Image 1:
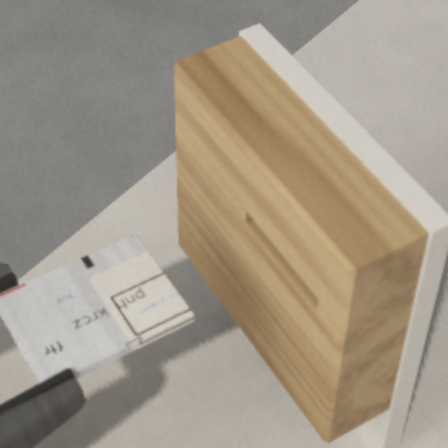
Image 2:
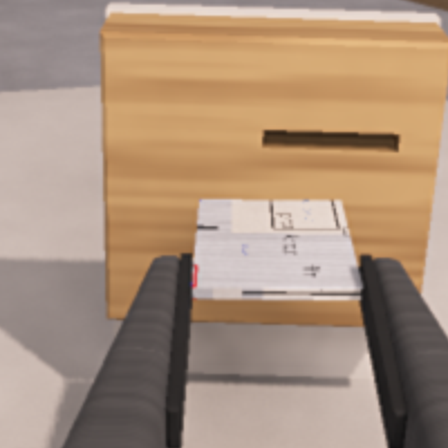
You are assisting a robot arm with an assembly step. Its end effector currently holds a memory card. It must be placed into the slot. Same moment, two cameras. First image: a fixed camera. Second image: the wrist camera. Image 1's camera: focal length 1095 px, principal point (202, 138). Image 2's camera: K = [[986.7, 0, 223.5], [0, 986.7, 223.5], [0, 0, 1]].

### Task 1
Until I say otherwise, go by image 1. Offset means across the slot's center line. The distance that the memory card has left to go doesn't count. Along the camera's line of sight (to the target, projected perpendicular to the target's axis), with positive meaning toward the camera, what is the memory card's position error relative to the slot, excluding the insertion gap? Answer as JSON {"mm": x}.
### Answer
{"mm": -11}
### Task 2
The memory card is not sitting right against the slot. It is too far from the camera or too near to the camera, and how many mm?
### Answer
Too far from the camera, by 11 mm.
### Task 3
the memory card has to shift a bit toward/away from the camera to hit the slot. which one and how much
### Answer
toward, 11 mm
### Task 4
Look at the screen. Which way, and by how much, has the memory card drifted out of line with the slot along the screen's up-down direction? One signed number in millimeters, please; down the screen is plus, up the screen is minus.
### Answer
-7 mm
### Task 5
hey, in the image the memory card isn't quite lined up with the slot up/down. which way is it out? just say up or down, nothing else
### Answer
up
